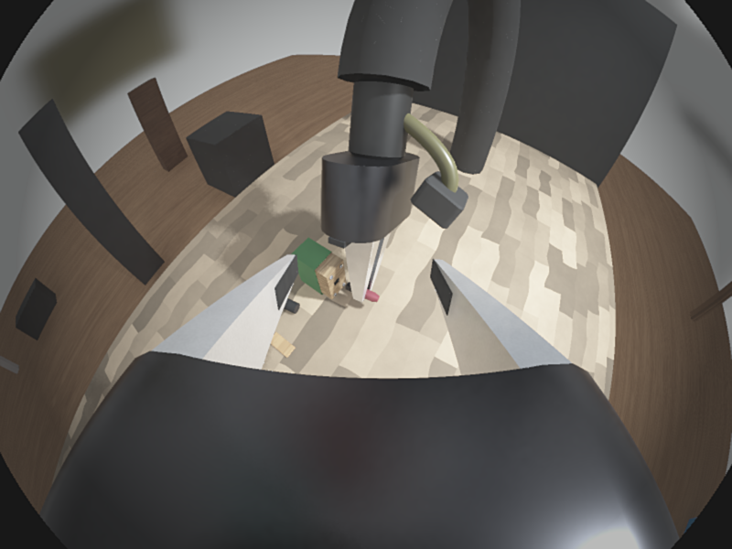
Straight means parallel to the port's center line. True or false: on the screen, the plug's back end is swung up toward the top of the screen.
True
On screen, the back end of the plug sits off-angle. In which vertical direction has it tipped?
Up
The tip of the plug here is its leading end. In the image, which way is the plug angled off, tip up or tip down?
Tip down
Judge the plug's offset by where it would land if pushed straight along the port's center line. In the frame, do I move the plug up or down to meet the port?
down
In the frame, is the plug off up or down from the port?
up
